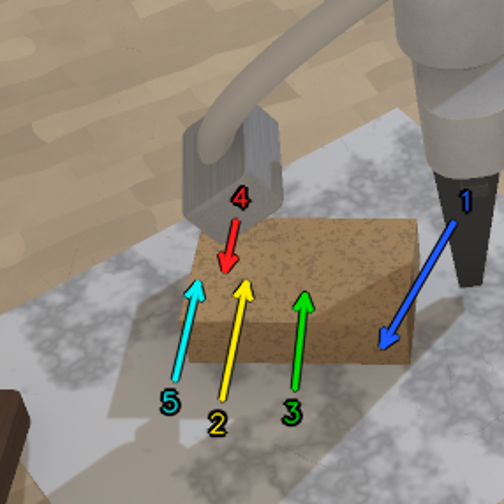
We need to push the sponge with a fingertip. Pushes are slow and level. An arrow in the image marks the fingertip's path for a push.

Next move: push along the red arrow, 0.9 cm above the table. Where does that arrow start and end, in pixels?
From (236, 221) to (225, 269)

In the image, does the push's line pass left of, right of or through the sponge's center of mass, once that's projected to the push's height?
Left of it

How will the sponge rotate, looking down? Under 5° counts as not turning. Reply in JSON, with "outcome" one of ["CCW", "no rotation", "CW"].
{"outcome": "CCW"}
